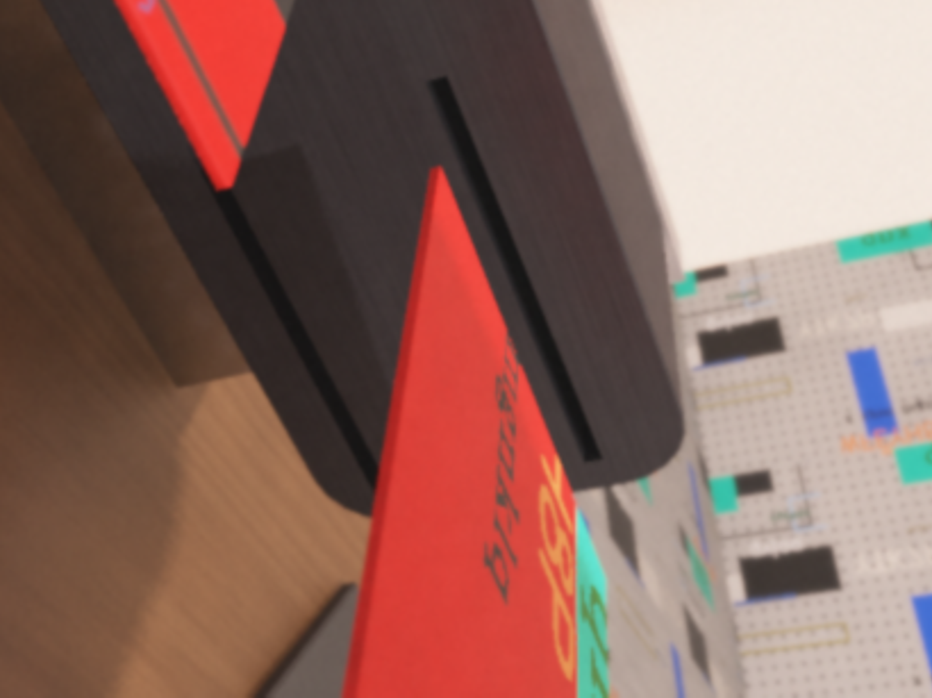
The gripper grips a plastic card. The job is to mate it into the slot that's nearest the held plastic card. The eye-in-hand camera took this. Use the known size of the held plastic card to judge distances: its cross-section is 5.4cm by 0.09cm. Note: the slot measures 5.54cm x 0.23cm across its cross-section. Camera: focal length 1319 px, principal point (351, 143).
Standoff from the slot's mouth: 1.42 cm
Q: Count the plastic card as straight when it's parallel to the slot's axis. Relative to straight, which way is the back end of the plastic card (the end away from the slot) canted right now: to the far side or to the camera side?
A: Camera side
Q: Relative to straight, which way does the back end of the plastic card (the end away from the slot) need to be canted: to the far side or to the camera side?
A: Far side
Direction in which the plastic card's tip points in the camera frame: [0.14, -0.50, 0.86]
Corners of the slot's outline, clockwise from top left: (425, 82), (447, 76), (602, 458), (584, 461)
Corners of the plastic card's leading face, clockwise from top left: (436, 179), (445, 177), (601, 566), (593, 567)
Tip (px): (525, 389)
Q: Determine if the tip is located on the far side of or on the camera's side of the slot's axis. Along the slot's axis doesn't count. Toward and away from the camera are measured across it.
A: Far side
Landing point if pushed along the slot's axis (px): (527, 296)
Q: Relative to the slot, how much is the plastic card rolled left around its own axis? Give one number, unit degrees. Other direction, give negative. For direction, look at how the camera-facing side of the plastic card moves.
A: 0
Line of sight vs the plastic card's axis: 40 deg
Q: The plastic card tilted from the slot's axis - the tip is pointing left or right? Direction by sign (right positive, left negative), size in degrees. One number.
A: 1
